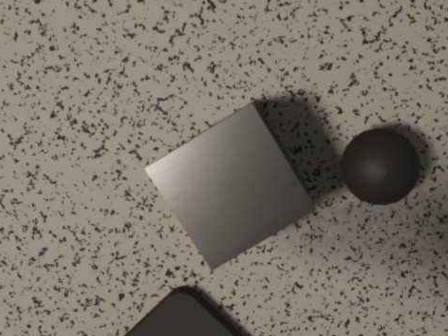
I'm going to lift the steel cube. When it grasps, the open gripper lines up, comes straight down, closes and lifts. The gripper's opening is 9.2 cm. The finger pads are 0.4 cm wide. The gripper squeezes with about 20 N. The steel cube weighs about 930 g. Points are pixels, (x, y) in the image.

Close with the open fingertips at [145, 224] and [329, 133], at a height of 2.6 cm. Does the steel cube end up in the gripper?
Yes
